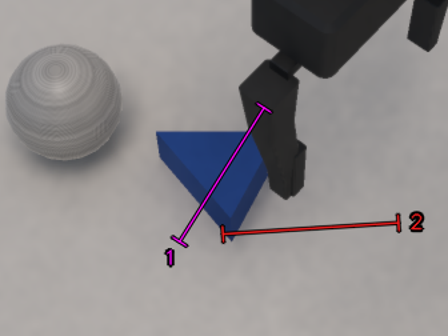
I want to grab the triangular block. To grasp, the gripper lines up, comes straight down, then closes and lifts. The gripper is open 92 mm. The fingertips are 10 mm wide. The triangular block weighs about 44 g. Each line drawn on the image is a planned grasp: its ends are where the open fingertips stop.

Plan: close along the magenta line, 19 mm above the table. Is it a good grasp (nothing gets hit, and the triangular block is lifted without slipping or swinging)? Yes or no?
Yes
